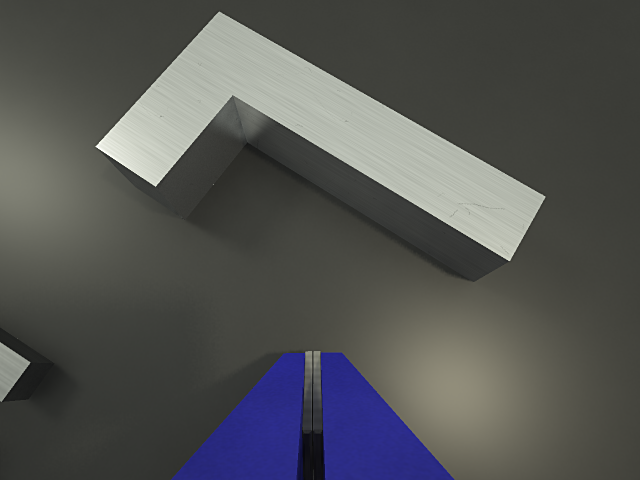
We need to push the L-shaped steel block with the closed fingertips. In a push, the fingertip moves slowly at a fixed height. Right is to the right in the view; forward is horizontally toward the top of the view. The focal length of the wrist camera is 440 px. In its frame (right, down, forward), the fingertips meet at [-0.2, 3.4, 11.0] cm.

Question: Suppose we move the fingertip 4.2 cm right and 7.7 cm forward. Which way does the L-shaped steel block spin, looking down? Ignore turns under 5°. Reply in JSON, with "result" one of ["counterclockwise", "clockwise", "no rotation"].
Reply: {"result": "counterclockwise"}

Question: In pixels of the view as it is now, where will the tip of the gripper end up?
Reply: [453, 108]

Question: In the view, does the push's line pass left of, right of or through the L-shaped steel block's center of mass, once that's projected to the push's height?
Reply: Right of it
